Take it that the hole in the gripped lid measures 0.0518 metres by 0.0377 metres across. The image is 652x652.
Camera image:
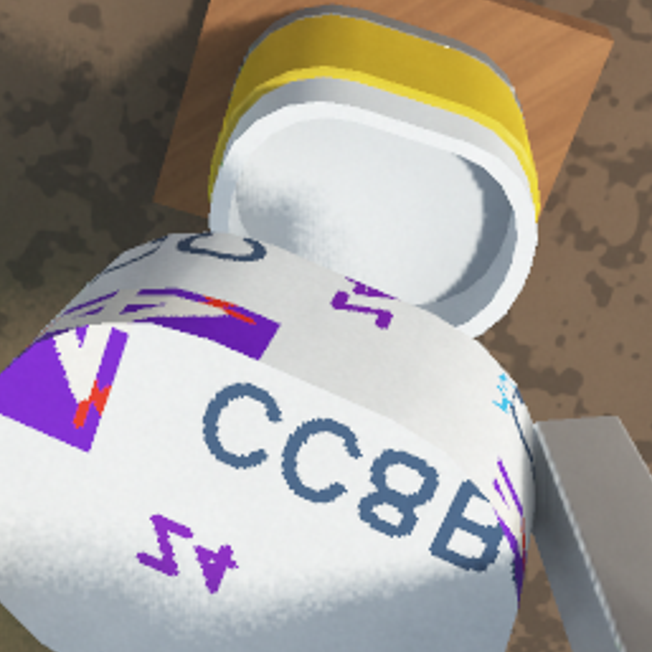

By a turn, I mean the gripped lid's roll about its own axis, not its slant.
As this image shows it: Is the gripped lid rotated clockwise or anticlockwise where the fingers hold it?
Clockwise
